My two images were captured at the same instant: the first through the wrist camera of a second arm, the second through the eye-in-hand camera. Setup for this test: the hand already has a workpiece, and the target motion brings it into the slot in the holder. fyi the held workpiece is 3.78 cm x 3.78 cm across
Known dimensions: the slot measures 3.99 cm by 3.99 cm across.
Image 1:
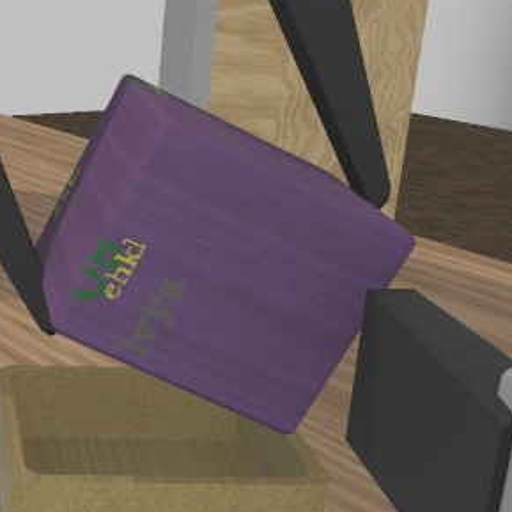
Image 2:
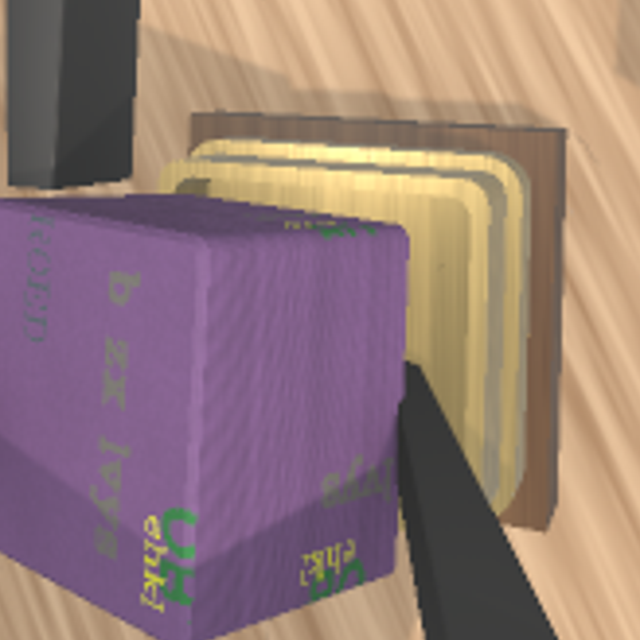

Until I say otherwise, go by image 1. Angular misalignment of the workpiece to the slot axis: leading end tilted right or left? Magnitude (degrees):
24° left

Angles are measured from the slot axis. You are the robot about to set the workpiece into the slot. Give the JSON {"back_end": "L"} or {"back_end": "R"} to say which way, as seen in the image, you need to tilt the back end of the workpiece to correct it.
{"back_end": "L"}
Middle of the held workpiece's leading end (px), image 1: [151, 336]
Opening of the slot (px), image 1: [146, 418]
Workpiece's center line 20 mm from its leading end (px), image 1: [219, 219]
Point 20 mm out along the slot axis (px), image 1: [157, 294]
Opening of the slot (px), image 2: [310, 340]
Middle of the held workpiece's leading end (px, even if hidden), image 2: [278, 365]
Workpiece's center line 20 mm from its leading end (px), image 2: [151, 386]
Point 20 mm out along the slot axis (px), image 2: [256, 375]
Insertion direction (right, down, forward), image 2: [0.40, 0.03, 0.92]
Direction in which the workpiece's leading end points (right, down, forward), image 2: [0.74, 0.07, 0.67]
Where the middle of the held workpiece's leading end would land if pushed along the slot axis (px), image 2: [311, 343]
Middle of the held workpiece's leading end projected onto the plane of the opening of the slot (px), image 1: [144, 417]
